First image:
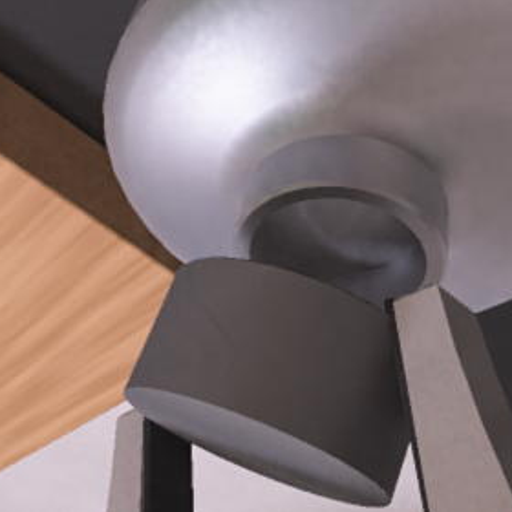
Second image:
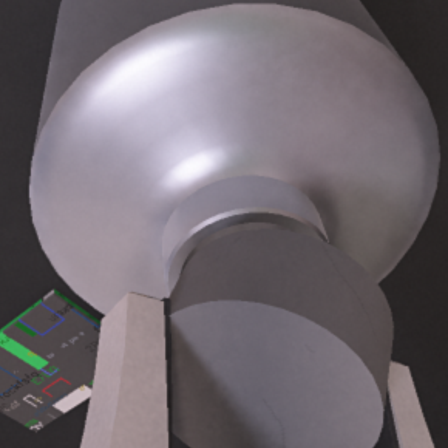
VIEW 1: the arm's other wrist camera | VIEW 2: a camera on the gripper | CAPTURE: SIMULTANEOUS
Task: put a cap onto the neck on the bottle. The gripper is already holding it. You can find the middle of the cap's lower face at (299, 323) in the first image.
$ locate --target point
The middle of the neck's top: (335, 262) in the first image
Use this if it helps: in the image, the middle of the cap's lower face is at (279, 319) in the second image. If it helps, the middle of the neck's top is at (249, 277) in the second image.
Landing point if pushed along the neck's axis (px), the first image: (313, 239)
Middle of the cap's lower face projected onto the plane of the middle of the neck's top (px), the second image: (264, 257)
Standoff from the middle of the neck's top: 14.0 mm
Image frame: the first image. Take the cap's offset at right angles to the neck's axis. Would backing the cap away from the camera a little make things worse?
No
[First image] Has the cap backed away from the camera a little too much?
No
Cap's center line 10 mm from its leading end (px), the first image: (269, 400)
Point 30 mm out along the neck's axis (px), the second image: (281, 429)
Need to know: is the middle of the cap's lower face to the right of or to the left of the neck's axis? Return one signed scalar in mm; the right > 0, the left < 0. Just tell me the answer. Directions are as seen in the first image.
-3.3
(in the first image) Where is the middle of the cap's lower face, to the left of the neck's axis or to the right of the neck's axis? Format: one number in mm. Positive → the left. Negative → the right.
3.3
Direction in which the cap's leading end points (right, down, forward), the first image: [0.40, -0.86, 0.32]
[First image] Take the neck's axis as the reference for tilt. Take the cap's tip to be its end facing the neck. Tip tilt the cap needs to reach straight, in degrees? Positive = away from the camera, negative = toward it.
+19.2°
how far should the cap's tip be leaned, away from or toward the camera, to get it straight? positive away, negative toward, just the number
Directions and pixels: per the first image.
+19.2°
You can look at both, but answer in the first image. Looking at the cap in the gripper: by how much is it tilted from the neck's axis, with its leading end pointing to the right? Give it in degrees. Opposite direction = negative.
11.0
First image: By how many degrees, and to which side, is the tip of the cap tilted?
11.0° to the right
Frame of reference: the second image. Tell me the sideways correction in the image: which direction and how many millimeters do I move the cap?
Left, 3.1 mm
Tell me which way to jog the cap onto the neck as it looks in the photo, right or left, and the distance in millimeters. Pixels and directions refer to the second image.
Left, 3.1 millimeters
